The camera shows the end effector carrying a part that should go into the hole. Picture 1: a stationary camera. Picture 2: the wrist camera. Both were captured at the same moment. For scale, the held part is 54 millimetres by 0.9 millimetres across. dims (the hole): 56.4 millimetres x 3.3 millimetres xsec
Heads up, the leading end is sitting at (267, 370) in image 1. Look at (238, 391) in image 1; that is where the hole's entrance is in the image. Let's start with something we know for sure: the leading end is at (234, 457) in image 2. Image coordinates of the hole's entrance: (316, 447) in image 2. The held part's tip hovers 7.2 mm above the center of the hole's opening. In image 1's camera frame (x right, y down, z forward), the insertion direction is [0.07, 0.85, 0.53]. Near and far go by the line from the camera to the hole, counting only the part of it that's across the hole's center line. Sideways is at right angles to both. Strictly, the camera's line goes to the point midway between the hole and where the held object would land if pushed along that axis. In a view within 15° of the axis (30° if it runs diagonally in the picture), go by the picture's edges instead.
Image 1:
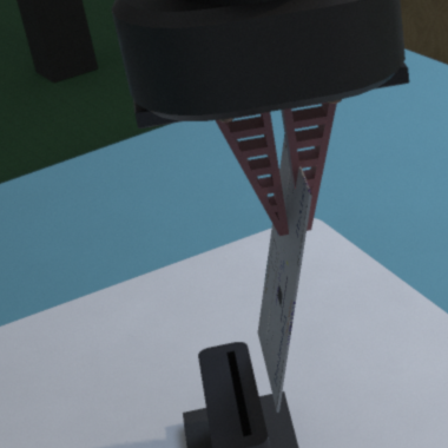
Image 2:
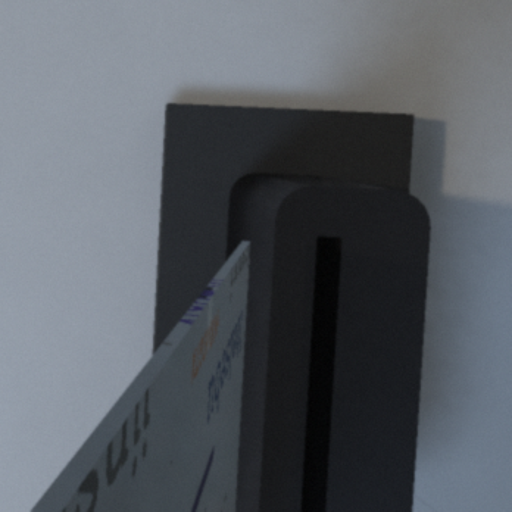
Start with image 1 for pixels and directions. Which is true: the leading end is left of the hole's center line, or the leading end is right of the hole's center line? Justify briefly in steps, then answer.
Leading end at (267, 370), hole at (238, 391)
Gap along the axis ≈ 7.2 mm
Pushed straight in, it lands at (270, 386)
Its miss has a component of 32.4 px right
Scale that way ≈ 2.68 px/mm
Offset = 32.4 / 2.68 = 12.1 mm
=> right
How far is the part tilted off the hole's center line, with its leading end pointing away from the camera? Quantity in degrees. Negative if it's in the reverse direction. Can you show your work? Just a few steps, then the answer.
If it were straight, the part would be seen about 56° from end-on
It's seen about 57° from end-on
Its tail end leans 57 - 56 = 1° farther from the camera, so its leading end points closer to the camera
=> -1
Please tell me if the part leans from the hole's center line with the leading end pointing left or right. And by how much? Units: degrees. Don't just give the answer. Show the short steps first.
Leading end at (267, 370)
50 mm back along its center line: (284, 253)
If it were straight, that would be at (246, 255)
The difference has a component of 37.7 px right
At about 2.85 px/mm, that's 37.7 / 2.85 = 13.2 mm
Its tail end leans asin(13.2 / 50) = 15° that way, so its leading end points left
=> 15° left
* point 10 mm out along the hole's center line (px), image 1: (234, 369)
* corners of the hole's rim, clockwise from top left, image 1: (226, 352), (234, 350), (252, 435), (243, 437)
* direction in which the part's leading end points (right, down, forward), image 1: [-0.18, 0.87, 0.46]
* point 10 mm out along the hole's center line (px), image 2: (340, 482)
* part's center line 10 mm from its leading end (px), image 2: (225, 492)
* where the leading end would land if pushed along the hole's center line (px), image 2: (225, 434)
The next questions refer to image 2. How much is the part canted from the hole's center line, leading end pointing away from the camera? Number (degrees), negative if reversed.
8
